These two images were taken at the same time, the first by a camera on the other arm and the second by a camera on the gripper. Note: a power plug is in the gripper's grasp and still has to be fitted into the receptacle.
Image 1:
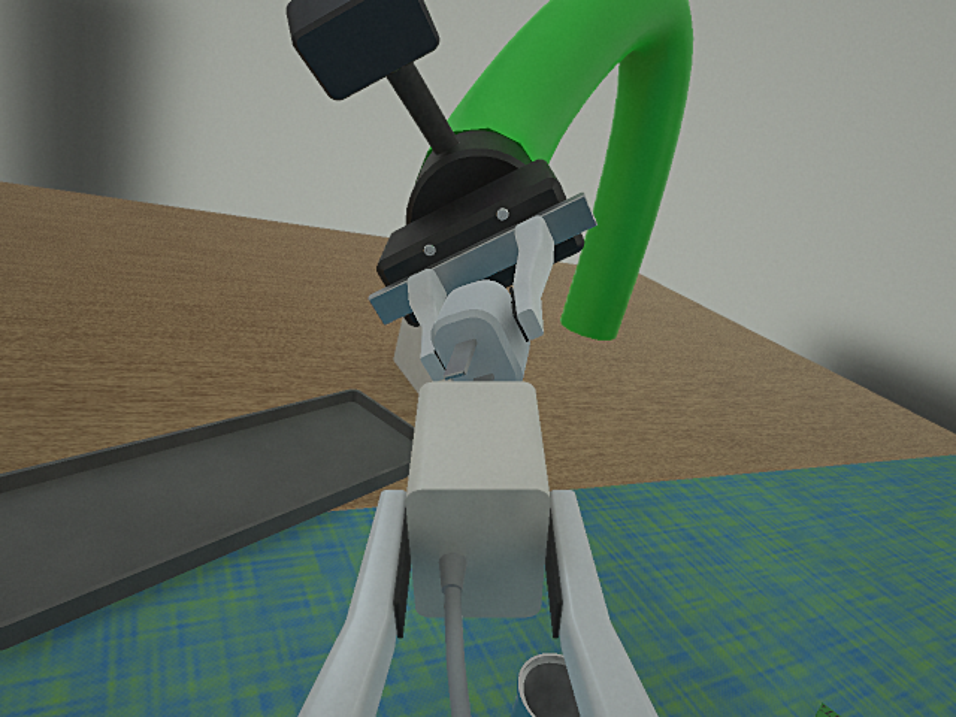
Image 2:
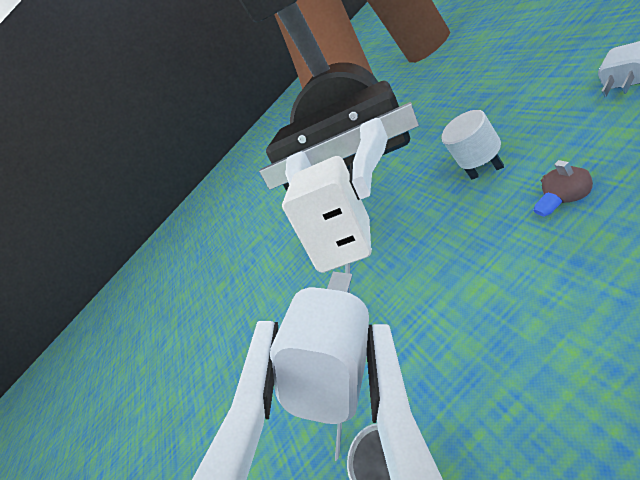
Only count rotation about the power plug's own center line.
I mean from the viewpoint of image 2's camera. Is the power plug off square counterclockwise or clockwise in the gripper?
Counterclockwise
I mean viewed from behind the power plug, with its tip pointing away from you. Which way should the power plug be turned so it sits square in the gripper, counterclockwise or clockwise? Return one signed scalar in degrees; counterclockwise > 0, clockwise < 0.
-2.7
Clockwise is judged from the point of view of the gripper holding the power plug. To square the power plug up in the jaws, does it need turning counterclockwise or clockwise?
Clockwise
